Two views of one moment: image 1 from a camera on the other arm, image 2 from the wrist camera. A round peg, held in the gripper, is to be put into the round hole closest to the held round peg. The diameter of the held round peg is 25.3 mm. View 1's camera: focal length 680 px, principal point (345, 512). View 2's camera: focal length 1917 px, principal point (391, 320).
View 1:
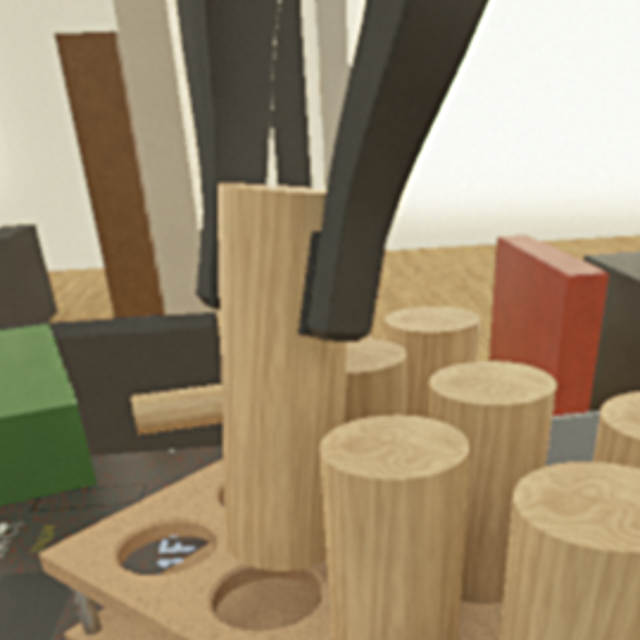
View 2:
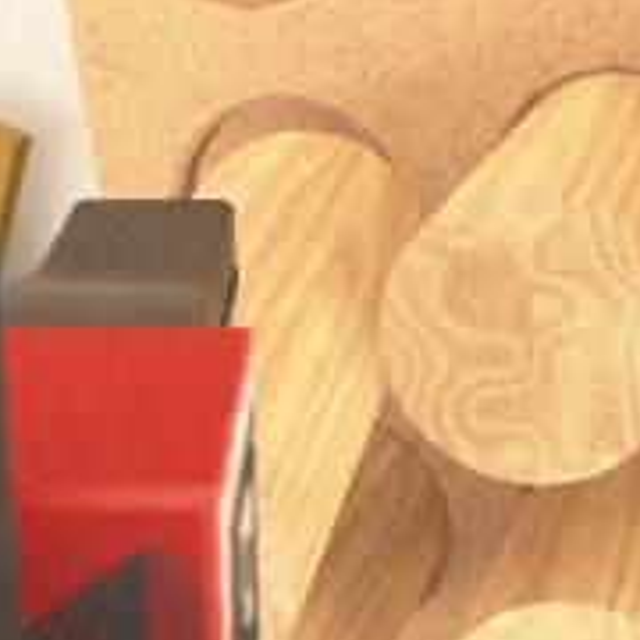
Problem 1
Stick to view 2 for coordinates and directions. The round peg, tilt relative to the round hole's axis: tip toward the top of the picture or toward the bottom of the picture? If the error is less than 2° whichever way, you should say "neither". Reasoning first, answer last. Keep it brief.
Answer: Tip at (308, 250)
20 mm back along its center line: (270, 314)
If it were straight, that would be at (244, 308)
The difference has a component of 4.4 px toward the bottom of the picture
At about 10.17 px/mm, that's 4.4 / 10.17 = 0.4 mm
Its rear end leans asin(0.4 / 20) = 1° that way, so its tip points toward the top of the picture
Answer: neither
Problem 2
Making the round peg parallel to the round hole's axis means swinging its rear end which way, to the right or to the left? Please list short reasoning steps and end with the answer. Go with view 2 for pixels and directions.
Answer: Tip at (308, 250)
20 mm back along its center line: (270, 314)
If it were straight, that would be at (244, 308)
The difference has a component of 25.0 px to the right
At about 10.18 px/mm, that's 25.0 / 10.18 = 2.5 mm
Its rear end leans asin(2.5 / 20) = 7° that way, so its tip points to the left
Answer: left
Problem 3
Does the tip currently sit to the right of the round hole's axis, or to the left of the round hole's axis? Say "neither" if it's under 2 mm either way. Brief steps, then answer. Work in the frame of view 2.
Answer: Tip at (308, 250), round hole at (289, 219)
Gap along the axis ≈ 11.2 mm
Pushed straight in, it lands at (339, 222)
Its miss has a component of 50.1 px to the right
Scale that way ≈ 8.8 px/mm
Offset = 50.1 / 8.8 = 5.7 mm
Answer: right
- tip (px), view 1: (281, 542)
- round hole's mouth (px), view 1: (267, 592)
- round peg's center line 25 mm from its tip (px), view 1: (283, 440)
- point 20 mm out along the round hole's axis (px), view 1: (258, 519)
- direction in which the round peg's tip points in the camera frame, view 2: [0.14, -0.33, 0.93]
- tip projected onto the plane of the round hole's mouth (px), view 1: (285, 581)
